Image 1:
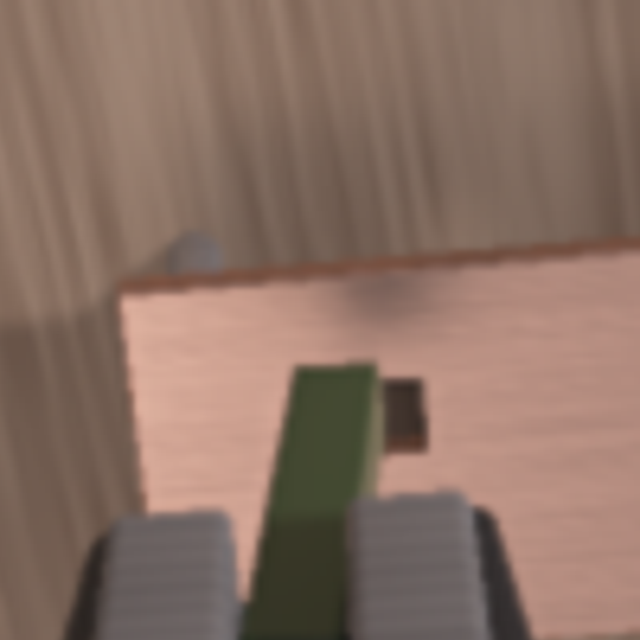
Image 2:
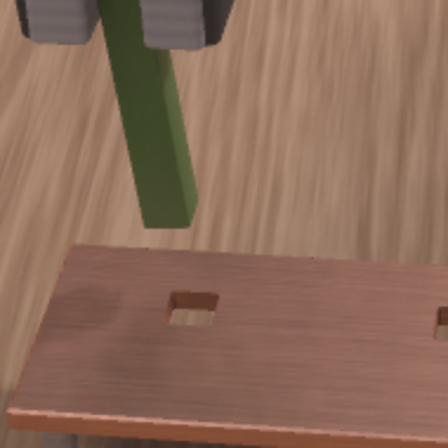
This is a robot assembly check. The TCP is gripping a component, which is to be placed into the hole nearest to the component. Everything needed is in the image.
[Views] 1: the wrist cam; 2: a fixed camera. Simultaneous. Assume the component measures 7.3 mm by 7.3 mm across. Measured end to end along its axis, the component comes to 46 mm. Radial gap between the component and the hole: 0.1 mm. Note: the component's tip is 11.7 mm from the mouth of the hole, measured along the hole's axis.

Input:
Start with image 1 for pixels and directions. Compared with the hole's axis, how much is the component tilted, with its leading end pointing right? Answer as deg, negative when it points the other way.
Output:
4.8

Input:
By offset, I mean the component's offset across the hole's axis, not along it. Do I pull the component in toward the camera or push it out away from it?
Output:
Push it out away from the camera, 7.3 mm.

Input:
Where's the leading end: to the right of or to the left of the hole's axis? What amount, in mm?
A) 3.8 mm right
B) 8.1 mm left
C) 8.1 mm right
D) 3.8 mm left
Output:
D
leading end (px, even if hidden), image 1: (338, 401)
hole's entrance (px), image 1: (384, 417)
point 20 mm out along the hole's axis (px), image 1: (392, 522)
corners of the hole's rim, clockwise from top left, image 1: (338, 382), (424, 375), (430, 452), (345, 459)
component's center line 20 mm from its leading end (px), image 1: (320, 512)
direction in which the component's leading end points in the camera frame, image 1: [0.10, -0.42, 0.90]
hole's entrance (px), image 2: (191, 308)
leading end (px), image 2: (171, 215)
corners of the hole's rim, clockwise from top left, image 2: (171, 290), (220, 293), (210, 326), (161, 323)
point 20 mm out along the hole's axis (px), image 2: (181, 203)
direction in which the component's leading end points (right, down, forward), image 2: [0.11, 0.87, 0.48]
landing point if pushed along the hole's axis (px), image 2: (177, 275)
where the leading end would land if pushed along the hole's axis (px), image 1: (336, 344)

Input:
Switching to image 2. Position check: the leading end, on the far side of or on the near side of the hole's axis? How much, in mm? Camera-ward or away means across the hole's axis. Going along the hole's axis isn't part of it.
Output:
8.1 mm to the far side

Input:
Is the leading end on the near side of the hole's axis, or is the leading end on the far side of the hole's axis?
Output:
far side
